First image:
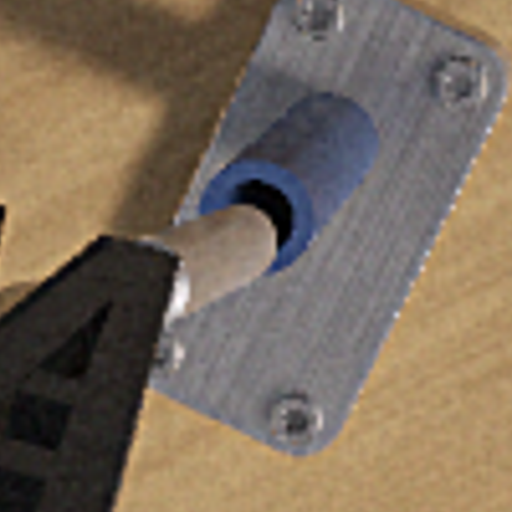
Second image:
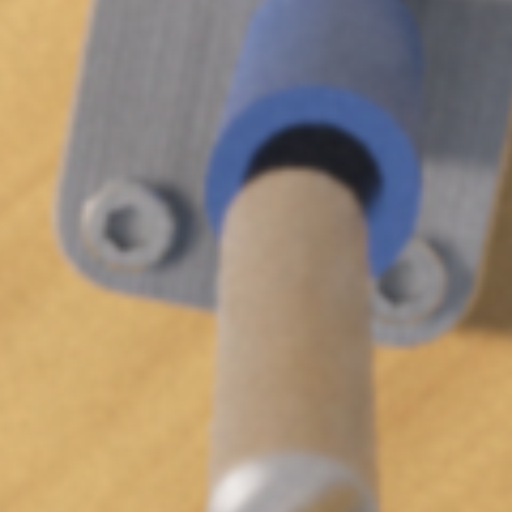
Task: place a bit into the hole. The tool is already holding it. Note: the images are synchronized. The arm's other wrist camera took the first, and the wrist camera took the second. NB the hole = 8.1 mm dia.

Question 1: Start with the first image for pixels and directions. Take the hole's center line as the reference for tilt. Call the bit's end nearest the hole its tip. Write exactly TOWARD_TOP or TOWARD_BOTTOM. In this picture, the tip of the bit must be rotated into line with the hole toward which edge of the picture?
TOWARD_TOP
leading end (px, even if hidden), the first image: (240, 242)
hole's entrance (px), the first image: (256, 218)
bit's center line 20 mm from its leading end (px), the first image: (186, 266)
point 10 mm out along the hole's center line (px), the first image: (232, 243)
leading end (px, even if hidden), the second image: (294, 231)
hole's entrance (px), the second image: (313, 191)
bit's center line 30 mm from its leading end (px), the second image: (294, 494)
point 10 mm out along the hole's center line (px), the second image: (306, 236)
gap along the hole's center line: 9.1 mm
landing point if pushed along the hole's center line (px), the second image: (301, 190)
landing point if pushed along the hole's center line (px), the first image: (261, 220)
